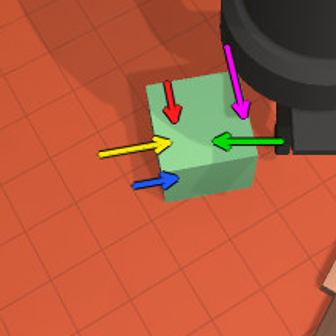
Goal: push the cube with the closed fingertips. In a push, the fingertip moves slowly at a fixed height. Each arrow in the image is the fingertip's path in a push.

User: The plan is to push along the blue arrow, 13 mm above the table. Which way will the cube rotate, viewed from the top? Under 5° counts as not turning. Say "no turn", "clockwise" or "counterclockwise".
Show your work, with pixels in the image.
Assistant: The push goes from (134, 185) to (175, 178).
In the image, it goes mostly right.
The center of mass is at (200, 138). Projected to the push's height, it's at (200, 146).
The push's line passes below the center of mass.
Pushing right, below the center of mass, turns it counterclockwise.
Answer: counterclockwise
